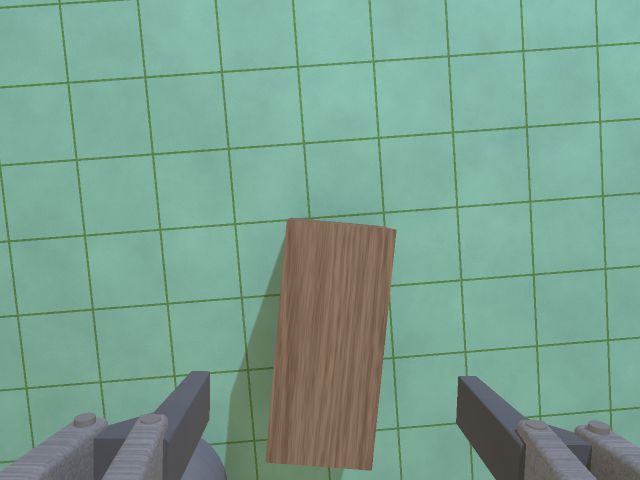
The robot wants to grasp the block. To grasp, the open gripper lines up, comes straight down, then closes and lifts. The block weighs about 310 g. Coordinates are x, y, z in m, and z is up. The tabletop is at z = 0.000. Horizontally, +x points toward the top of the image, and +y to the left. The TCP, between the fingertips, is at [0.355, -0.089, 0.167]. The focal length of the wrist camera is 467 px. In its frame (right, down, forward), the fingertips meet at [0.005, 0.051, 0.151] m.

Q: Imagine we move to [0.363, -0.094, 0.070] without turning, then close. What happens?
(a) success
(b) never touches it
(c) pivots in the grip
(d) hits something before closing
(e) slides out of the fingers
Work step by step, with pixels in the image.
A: Open fingertips: [258, 308] and [408, 311]
Their height above the table: 0.070 m
Way in: clear.
Between the pads: nothing. They close 0.005 m short of it.
Answer: b

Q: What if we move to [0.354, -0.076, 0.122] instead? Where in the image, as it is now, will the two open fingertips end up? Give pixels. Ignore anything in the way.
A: [202, 354] and [392, 357]

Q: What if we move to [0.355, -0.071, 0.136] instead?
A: [181, 364] and [386, 367]
